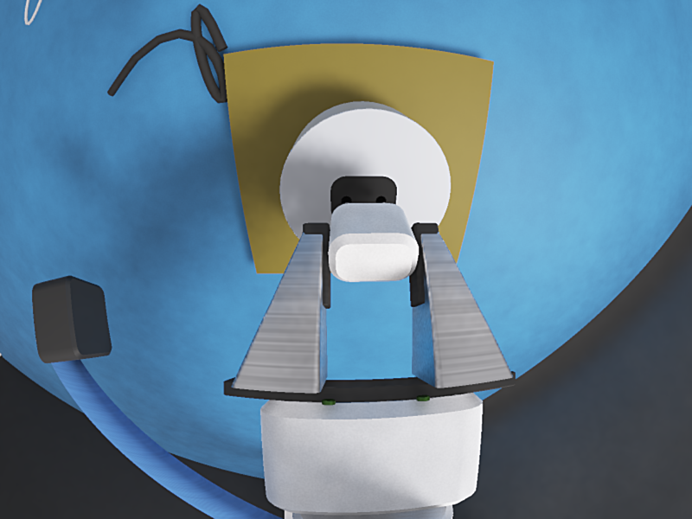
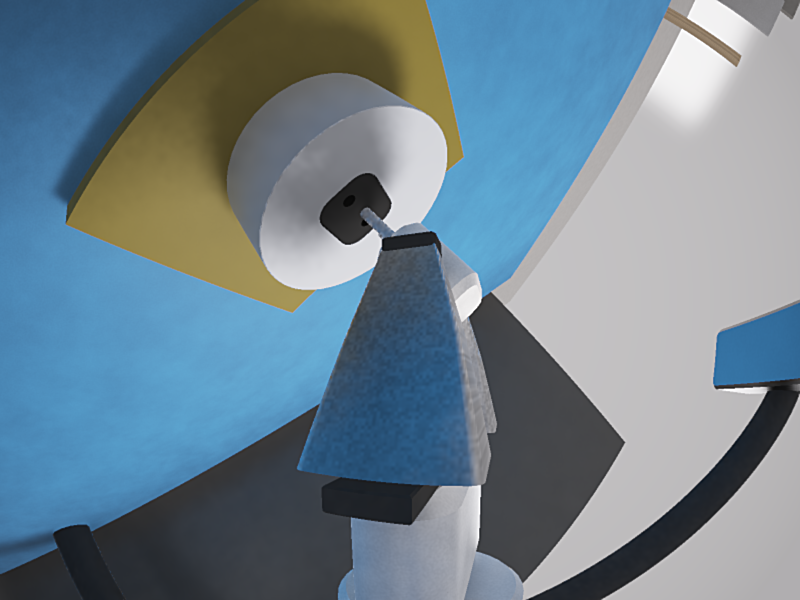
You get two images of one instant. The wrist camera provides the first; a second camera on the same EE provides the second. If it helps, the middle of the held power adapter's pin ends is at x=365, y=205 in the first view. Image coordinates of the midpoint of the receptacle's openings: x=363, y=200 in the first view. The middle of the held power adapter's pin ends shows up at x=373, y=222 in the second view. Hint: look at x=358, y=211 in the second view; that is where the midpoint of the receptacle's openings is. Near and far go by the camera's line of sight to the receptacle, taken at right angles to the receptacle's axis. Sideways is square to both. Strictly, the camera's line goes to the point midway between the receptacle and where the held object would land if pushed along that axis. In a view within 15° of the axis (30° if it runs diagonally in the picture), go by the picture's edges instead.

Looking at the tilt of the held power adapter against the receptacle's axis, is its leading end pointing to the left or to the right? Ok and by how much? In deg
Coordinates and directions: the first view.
Right, 1 degree
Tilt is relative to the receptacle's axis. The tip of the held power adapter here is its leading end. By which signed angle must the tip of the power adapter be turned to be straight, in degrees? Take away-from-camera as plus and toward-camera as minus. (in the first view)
-2°
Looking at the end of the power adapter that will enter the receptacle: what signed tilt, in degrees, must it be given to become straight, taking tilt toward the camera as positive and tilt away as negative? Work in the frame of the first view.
2°
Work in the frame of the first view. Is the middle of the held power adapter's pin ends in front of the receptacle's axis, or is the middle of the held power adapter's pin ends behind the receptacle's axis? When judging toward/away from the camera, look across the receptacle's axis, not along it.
In front
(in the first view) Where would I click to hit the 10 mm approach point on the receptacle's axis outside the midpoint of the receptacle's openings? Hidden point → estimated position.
x=365, y=208
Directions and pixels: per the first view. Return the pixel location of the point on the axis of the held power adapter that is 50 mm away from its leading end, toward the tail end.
x=374, y=261
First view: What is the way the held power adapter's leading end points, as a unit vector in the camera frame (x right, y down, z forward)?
[-0.01, -0.57, 0.82]
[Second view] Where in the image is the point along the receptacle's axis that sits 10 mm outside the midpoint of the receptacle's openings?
x=372, y=226
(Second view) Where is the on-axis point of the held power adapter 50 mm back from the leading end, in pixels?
x=460, y=307
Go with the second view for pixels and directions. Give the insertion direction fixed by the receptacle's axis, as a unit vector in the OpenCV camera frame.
[-0.62, -0.71, 0.35]
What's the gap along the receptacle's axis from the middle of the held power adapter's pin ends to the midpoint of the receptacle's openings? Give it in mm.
9 mm
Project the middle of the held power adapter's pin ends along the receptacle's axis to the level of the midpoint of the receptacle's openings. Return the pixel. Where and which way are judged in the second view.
x=360, y=209
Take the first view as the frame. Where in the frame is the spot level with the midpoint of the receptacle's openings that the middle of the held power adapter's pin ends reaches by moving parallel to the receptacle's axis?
x=363, y=198
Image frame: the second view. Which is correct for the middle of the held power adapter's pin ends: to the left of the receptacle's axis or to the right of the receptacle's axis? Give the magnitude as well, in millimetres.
Right, 1 mm
